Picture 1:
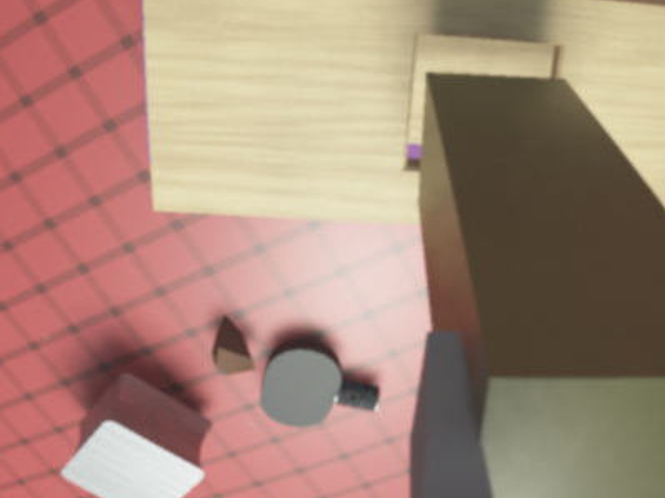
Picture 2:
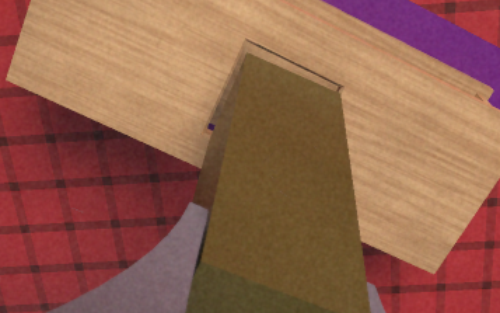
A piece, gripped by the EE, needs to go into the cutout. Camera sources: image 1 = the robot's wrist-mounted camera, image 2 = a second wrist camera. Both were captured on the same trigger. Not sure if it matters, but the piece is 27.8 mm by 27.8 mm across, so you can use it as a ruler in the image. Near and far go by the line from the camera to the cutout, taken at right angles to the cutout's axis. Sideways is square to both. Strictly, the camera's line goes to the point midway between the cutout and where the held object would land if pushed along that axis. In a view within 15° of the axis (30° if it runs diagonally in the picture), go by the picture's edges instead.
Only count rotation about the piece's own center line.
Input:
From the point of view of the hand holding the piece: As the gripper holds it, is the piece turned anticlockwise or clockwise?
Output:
Anticlockwise
